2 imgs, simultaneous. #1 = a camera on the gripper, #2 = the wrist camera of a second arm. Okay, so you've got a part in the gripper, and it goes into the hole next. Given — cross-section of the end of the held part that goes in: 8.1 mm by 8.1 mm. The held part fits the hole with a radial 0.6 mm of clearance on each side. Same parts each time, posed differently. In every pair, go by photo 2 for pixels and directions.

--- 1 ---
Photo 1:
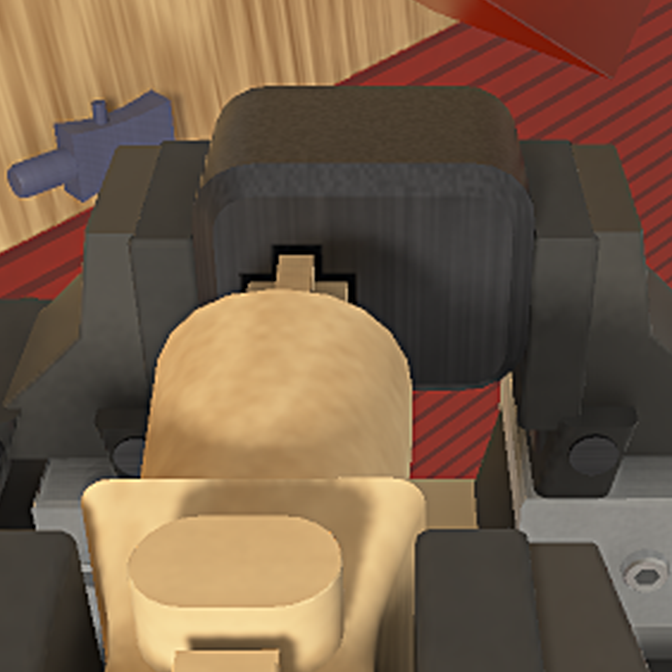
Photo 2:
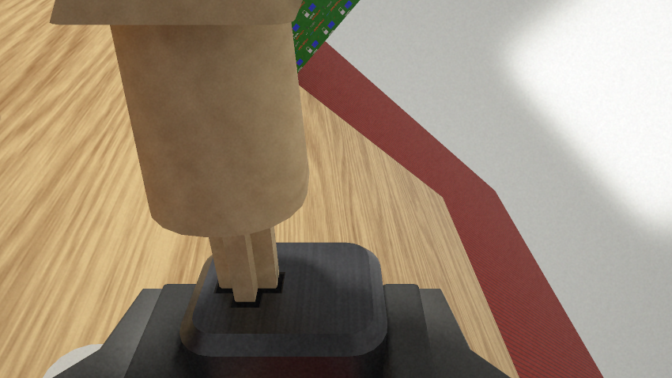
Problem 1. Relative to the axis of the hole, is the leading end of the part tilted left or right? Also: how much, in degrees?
0°
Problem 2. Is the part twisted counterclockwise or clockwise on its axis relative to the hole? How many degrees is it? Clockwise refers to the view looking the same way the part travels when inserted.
0°
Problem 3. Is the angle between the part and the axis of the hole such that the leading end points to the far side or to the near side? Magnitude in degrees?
0°
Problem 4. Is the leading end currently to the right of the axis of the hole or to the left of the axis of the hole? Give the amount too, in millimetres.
0.0 mm
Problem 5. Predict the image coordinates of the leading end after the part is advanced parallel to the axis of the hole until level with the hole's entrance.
(250, 282)

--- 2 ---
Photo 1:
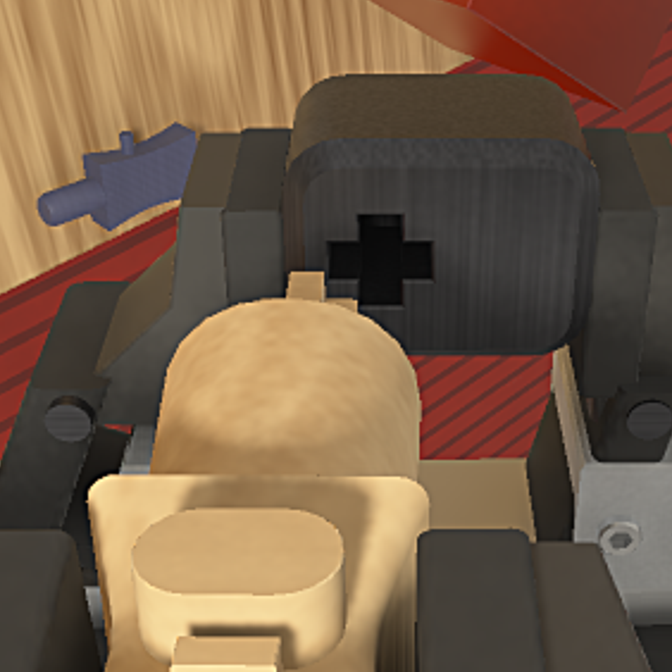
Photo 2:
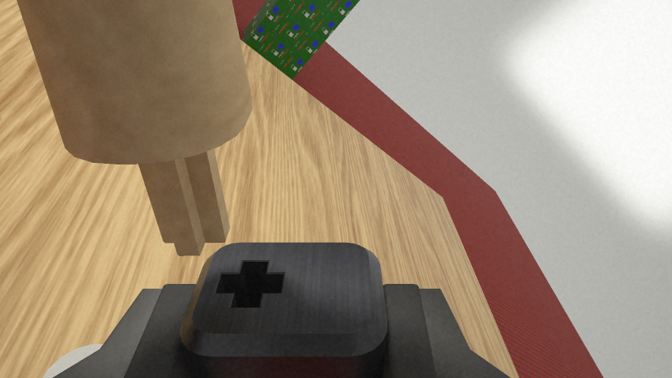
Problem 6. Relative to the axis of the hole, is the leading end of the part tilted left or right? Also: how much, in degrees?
right, 1°
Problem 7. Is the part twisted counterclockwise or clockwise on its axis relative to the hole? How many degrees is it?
0°
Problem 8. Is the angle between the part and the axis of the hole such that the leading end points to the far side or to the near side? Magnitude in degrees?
0°
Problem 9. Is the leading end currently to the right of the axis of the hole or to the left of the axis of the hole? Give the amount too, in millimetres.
left, 5.6 mm
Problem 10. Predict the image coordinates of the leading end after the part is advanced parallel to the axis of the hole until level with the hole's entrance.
(209, 283)

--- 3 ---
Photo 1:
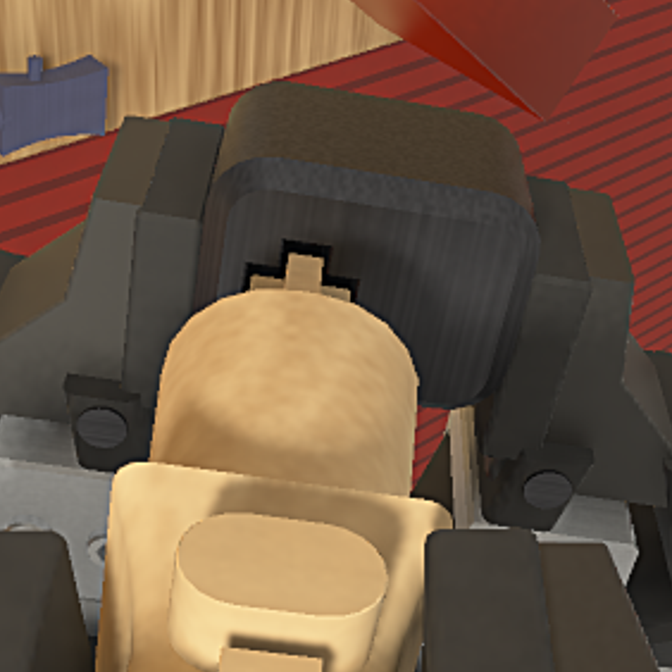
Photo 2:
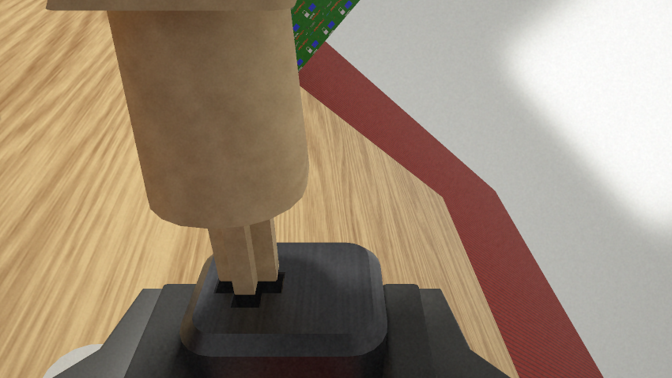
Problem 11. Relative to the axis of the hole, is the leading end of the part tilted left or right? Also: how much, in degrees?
0°
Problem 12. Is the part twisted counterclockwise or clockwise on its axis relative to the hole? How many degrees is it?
0°
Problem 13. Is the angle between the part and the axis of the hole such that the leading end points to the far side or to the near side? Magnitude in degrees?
0°
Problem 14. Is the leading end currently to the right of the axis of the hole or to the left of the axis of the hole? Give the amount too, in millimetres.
right, 0.1 mm
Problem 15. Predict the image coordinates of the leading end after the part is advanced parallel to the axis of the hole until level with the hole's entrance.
(250, 280)

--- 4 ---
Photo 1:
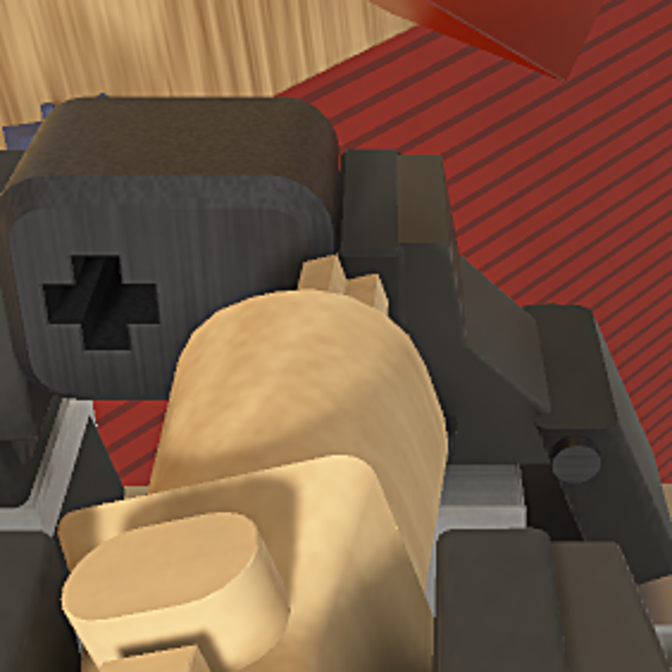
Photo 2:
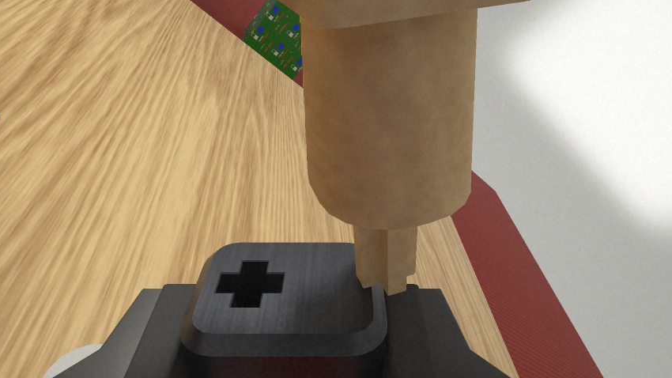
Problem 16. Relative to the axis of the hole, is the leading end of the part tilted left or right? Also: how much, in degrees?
right, 4°
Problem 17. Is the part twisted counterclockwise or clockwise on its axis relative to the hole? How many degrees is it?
counterclockwise, 18°
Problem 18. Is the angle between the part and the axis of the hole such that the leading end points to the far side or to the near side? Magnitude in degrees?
0°
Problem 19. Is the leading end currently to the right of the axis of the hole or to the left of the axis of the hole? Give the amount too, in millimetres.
right, 19.7 mm
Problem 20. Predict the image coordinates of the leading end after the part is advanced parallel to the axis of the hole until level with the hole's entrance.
(385, 277)
